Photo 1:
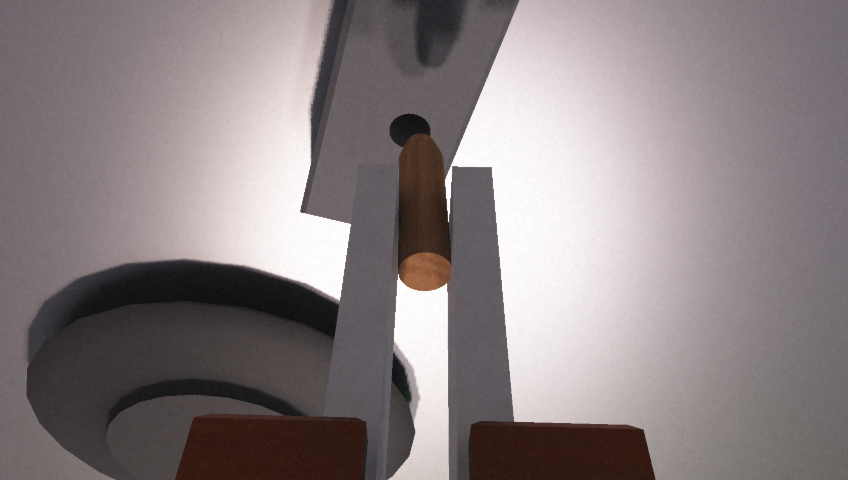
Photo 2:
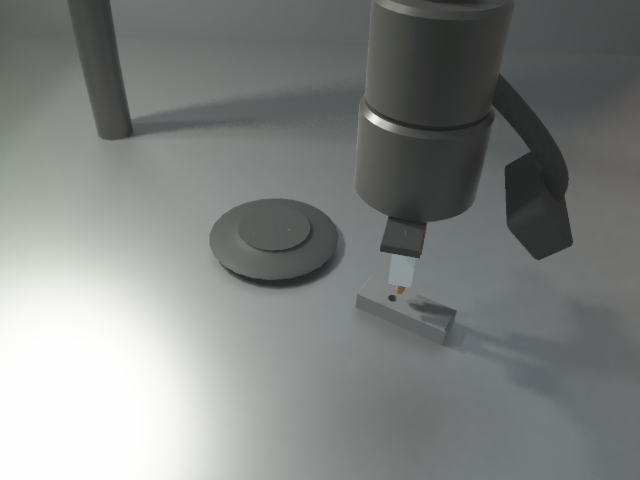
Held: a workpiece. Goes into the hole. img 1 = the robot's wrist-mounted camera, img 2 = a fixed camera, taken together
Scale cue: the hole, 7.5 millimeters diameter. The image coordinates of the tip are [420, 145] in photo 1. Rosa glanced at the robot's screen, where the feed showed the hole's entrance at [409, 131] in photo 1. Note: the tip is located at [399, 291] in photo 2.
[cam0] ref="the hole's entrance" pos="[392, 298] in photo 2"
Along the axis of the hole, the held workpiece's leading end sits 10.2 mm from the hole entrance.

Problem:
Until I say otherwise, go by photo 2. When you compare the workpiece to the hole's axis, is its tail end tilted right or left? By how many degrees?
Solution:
Right, 1°

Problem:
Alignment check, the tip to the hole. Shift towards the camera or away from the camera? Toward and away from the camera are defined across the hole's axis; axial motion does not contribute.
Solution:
Away

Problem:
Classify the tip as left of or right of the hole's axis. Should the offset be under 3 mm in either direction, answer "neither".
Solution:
Right

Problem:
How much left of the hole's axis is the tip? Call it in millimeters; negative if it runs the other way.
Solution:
-4.0

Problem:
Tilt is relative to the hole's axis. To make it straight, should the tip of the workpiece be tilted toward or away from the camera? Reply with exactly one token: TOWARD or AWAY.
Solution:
TOWARD

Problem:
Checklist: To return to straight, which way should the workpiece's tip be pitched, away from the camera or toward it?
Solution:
The tip should be pitched 3° toward the camera.
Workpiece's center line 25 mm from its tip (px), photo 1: [424, 249]
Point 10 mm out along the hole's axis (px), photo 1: [407, 165]
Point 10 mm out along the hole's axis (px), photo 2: [394, 289]
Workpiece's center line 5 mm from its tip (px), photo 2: [400, 287]
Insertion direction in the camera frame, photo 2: [-0.04, 0.78, 0.63]
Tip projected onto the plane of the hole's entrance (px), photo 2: [397, 301]
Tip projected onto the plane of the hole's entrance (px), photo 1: [421, 112]
